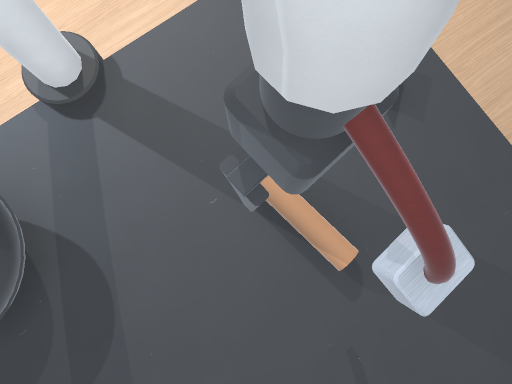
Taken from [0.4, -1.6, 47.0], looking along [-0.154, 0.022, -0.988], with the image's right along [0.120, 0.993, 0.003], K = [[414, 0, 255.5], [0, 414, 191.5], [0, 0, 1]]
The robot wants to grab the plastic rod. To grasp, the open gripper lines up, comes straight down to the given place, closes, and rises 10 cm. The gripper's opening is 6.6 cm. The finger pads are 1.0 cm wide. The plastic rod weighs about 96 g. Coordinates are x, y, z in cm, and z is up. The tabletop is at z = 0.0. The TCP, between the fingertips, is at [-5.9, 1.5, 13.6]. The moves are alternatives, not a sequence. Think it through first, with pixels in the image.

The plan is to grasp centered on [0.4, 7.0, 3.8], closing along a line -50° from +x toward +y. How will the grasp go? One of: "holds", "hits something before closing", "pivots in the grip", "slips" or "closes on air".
Open fingertips: [316, 269] and [357, 222]
Their height above the table: 3.8 cm
Way in: clear.
Between the pads: nothing. They close 0.8 cm short of it.
Answer: closes on air

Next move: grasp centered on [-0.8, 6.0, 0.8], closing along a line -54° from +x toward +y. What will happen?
Open fingertips: [300, 257] and [342, 217]
Their height above the table: 0.8 cm
Way in: clear.
The fingers overlap it by 2.2 cm from their tips.
Width at the pads: 3.0 cm
Once gripped, the pads press on it head-on.
Weight: about 96 g
Center of mass: [299, 214], 3.5 cm horizontally from the middle of where it's gripped
The pads can hold that.
Answer: It's held firmly, and lifts cleanly.

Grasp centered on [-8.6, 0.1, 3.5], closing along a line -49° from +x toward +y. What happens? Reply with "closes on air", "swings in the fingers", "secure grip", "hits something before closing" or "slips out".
Open fingertips: [239, 193] and [280, 148]
Their height above the table: 3.5 cm
Way in: clear.
Between the pads: nothing. They close 0.4 cm short of it.
Answer: closes on air

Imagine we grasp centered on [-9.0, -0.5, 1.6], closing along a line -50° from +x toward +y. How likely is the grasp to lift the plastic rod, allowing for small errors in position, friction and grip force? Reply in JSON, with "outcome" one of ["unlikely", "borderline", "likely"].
Open fingertips: [233, 192] and [273, 149]
Their height above the table: 1.6 cm
Way in: clear.
The fingers overlap it by 1.5 cm from their tips.
Width at the pads: 3.0 cm
Once gripped, the pads press on it about 5° from head-on.
Weight: about 96 g
Center of mass: [299, 214], 7.1 cm horizontally from the middle of where it's gripped
The pads can hold that.
Answer: {"outcome": "likely"}
